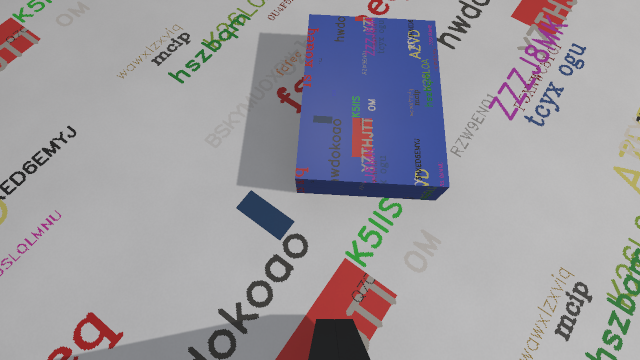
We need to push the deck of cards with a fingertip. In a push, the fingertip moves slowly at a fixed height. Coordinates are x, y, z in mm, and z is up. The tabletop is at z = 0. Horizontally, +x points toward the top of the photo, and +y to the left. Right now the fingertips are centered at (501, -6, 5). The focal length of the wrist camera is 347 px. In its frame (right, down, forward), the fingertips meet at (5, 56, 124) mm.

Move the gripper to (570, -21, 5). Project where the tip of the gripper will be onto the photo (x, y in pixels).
(366, 161)

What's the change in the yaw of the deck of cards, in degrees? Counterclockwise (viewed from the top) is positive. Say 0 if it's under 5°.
0

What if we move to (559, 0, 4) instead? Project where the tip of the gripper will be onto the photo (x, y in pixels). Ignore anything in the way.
(317, 188)
